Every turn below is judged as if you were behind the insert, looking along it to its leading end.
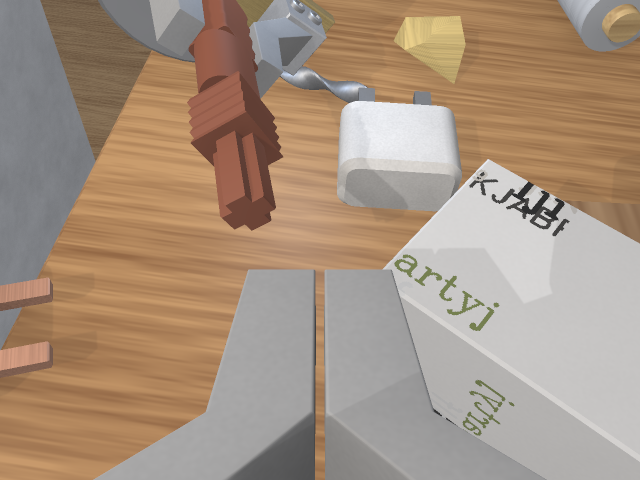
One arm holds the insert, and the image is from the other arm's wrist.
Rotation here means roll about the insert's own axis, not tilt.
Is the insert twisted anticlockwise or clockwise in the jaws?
anticlockwise
